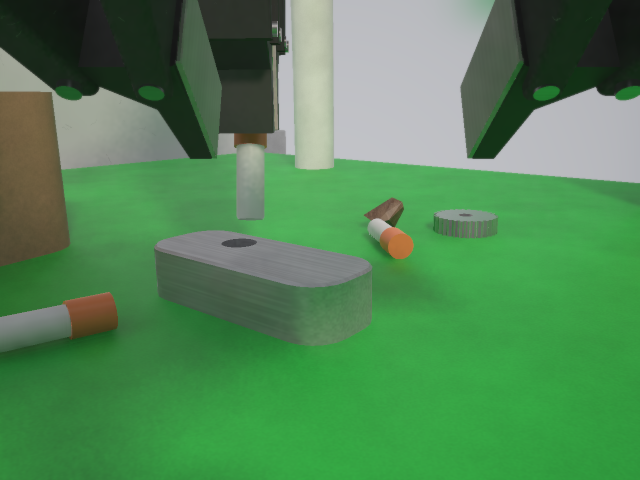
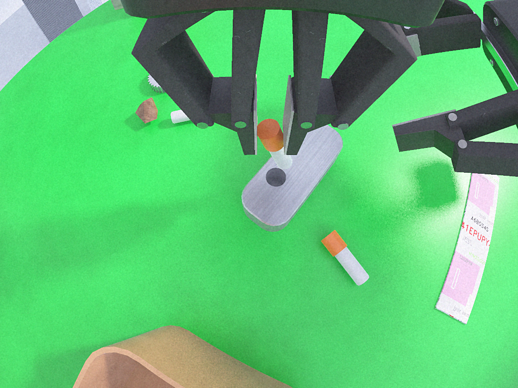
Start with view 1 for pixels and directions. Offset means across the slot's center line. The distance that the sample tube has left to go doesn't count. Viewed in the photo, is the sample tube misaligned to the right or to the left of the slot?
Right
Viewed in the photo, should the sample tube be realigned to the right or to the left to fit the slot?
Left
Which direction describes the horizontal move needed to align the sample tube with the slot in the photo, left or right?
Left
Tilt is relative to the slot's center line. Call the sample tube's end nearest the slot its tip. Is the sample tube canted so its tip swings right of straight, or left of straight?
Left
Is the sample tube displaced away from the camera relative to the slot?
No
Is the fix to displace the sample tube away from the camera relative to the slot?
Yes
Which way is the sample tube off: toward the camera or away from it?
Toward the camera, 6 mm.
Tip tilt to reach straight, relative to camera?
16.7° away from the camera.
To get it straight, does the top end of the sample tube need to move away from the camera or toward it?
Toward
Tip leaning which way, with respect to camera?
Toward the camera.
